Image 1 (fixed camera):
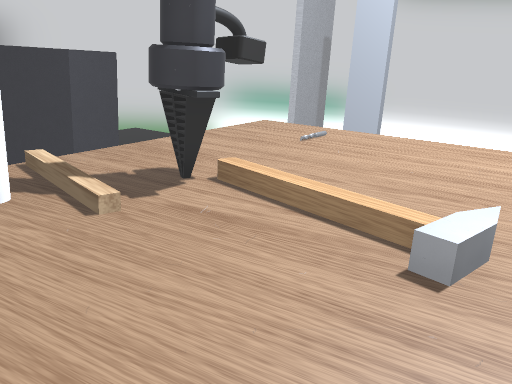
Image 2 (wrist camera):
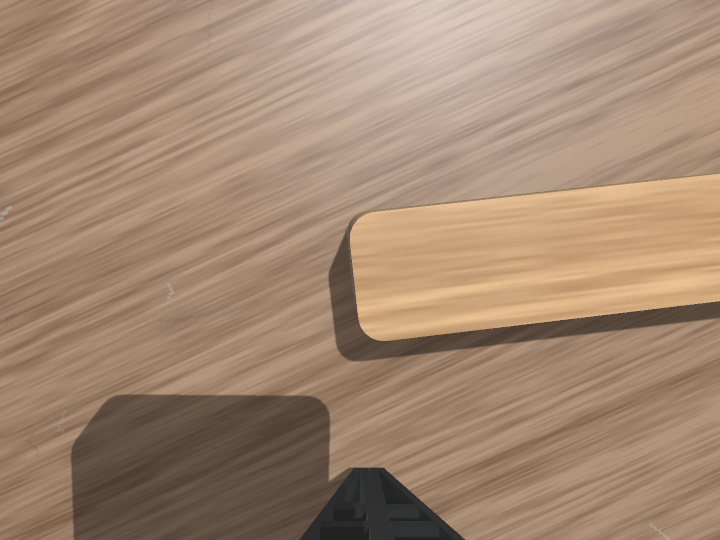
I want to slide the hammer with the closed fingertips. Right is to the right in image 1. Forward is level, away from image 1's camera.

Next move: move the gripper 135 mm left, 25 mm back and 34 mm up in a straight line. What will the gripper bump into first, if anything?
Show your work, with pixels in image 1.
Path of the gripper's tip: [185, 177] to [41, 142]
Height above the table: 6 mm to 39 mm
Nothing is in the way.
Answer: Nothing
